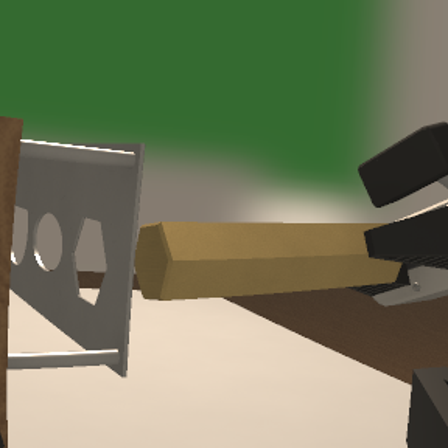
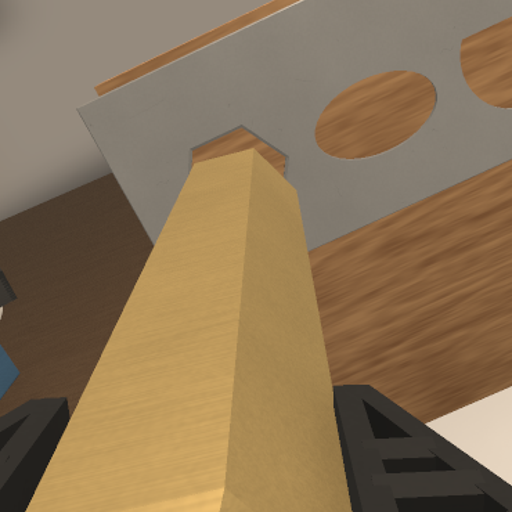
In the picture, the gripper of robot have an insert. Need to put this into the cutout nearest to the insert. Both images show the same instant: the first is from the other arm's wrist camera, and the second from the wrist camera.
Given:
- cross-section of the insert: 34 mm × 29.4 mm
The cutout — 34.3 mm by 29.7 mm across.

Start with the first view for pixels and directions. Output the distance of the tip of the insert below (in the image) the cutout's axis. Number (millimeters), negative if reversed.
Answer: 0.0
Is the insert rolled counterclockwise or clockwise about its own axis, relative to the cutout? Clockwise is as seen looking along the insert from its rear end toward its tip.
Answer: clockwise
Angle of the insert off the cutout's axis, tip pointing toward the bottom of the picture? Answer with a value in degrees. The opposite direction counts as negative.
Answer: +2
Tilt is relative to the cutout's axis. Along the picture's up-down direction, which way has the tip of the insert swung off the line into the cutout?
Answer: Downward
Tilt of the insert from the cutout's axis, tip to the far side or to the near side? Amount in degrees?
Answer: far side, 3°
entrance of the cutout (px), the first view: [92, 260]
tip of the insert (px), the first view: [149, 261]
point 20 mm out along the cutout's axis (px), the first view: [141, 261]
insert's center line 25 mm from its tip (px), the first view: [206, 260]
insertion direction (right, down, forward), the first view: [-0.78, -0.09, -0.62]
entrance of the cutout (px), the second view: [237, 180]
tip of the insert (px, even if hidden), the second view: [238, 203]
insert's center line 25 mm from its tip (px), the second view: [233, 234]
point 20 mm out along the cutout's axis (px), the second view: [238, 199]
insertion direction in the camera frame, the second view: [-0.07, -0.28, 0.96]
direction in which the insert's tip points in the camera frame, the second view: [-0.02, -0.26, 0.97]
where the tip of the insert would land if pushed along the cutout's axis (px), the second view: [237, 180]
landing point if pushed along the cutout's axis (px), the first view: [92, 260]
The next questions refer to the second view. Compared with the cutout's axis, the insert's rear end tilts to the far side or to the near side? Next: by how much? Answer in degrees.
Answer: near side, 1°
